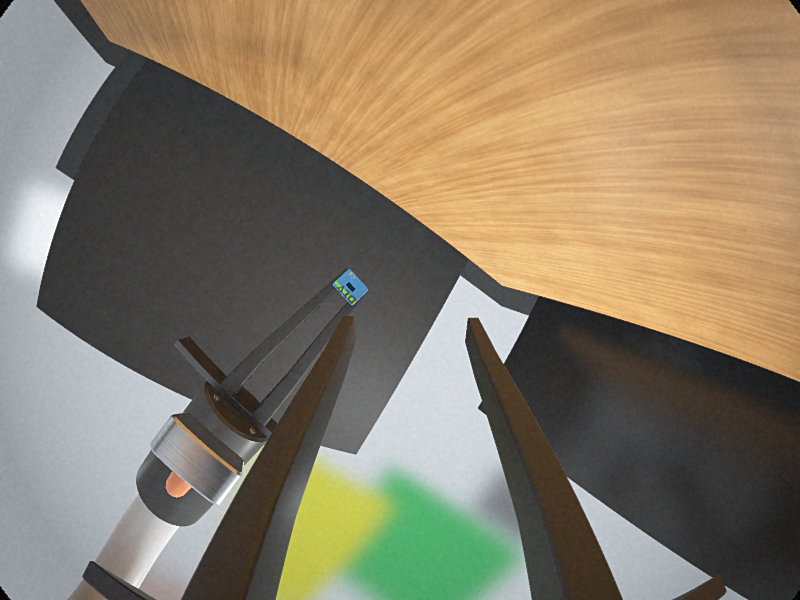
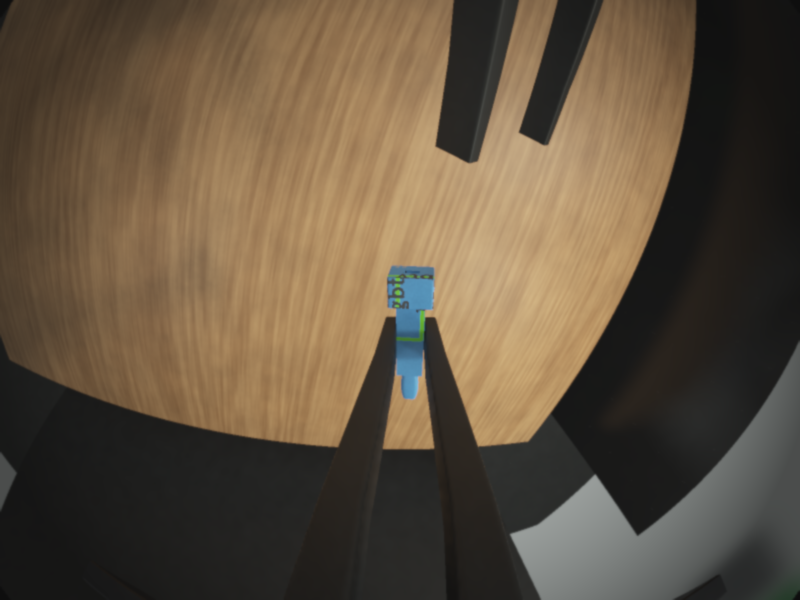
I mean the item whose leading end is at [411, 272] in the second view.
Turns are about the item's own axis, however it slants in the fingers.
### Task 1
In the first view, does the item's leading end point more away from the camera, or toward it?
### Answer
Toward
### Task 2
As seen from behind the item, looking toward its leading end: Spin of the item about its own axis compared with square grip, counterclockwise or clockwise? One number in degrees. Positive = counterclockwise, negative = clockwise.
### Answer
3
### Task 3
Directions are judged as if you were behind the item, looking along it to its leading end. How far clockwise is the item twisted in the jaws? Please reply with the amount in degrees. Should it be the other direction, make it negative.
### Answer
-3
